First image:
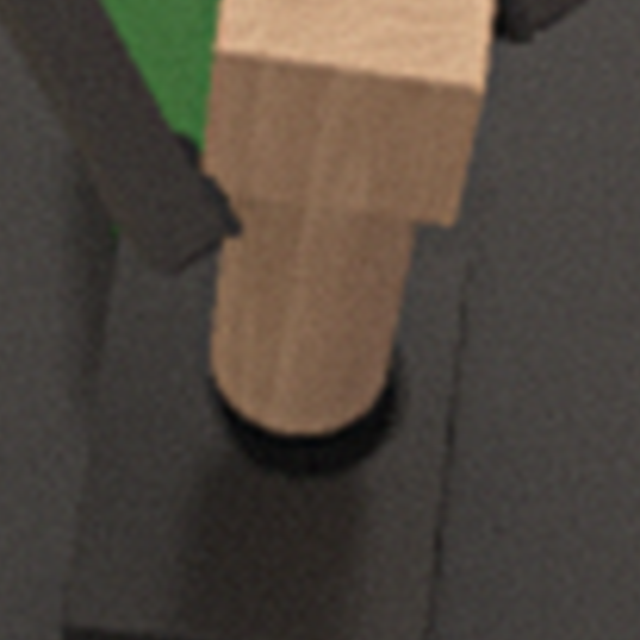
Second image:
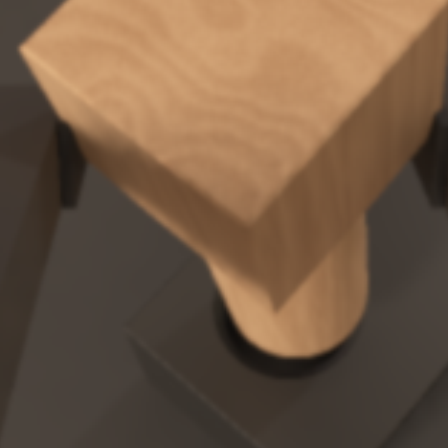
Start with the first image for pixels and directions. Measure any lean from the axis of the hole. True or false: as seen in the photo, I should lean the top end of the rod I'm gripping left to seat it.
True
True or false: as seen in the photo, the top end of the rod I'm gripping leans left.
False
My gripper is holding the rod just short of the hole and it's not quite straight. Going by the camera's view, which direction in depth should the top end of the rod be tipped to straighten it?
Toward the camera
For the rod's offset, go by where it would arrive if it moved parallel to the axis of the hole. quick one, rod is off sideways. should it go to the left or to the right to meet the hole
to the right
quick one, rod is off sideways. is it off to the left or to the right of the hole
to the left
